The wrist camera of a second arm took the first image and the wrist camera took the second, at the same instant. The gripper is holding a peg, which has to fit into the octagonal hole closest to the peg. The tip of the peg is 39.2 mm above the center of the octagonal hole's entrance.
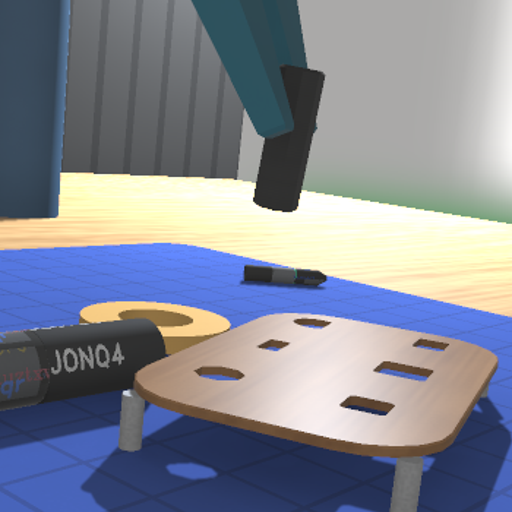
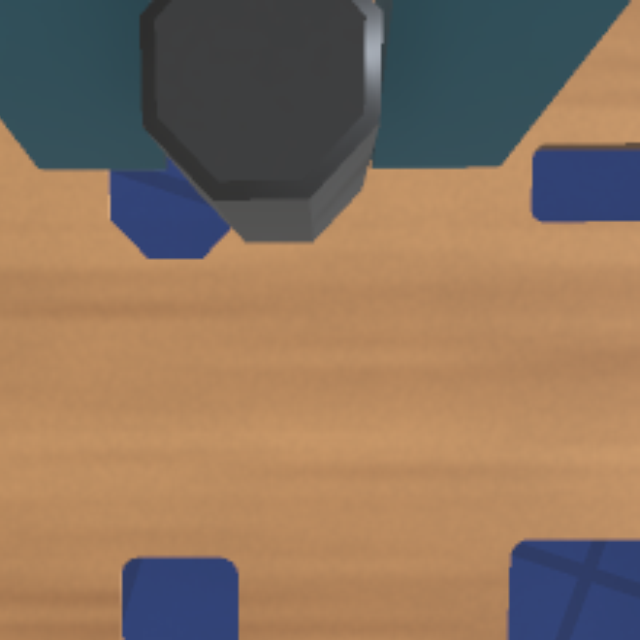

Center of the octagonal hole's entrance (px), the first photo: (219, 373)
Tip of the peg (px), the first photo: (274, 207)
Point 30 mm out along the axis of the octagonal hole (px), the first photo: (232, 246)
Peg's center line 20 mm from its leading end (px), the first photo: (291, 121)
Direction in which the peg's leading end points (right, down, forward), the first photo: [-0.19, 0.95, 0.24]
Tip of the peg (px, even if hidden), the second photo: (279, 155)
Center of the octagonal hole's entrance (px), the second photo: (174, 186)
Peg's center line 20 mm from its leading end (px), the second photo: (269, 108)
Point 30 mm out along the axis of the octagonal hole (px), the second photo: (146, 88)
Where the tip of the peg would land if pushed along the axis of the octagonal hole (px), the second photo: (277, 262)
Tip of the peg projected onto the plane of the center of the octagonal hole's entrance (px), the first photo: (257, 370)
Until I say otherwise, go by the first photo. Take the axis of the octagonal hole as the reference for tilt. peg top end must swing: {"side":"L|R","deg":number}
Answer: {"side":"L","deg":5}
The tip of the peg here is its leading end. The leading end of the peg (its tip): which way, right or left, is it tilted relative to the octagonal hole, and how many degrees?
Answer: Left, 5°
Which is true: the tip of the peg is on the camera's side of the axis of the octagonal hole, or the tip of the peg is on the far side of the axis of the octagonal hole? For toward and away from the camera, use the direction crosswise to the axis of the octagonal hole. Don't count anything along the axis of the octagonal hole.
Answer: Far side
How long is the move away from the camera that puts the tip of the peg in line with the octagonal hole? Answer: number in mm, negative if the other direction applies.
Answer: -5.8
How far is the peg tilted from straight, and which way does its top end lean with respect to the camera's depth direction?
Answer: 4 degrees, top end toward the camera
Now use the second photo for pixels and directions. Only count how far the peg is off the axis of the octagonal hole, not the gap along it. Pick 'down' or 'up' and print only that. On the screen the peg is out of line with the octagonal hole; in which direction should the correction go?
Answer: up
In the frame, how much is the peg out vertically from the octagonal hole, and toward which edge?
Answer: 6.0 mm, toward the bottom edge
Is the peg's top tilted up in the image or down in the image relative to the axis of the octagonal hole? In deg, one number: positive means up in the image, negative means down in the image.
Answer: -6
